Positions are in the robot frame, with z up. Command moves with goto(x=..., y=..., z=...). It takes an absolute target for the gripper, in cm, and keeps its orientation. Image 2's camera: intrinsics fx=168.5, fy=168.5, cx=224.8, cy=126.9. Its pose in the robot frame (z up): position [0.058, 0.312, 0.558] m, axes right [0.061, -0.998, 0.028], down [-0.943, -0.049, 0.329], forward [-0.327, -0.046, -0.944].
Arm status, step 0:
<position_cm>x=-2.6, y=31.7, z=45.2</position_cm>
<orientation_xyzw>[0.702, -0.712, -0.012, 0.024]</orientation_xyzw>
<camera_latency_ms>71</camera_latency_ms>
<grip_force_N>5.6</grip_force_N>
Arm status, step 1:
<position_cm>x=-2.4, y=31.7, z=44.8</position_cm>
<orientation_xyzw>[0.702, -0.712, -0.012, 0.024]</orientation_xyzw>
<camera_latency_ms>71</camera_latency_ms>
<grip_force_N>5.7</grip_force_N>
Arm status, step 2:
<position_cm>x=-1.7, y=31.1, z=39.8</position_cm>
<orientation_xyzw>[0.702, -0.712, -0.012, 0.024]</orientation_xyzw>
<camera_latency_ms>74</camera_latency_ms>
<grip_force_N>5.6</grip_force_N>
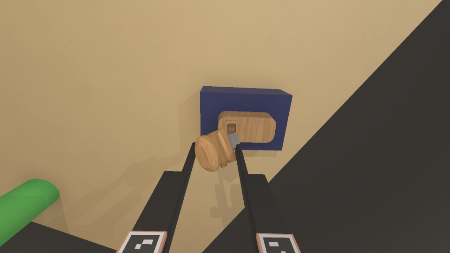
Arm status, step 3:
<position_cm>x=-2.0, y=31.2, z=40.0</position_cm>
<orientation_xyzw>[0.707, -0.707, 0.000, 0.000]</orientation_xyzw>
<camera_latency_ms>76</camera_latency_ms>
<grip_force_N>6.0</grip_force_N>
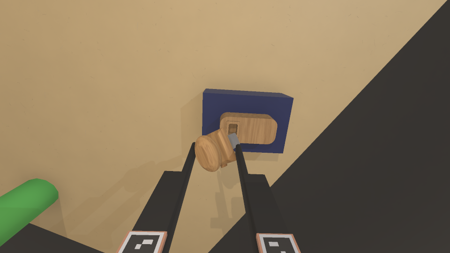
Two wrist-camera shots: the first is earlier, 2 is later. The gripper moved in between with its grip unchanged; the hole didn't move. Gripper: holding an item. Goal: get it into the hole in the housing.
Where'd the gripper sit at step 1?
x=-2.4, y=31.7, z=44.8

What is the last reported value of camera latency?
76 ms
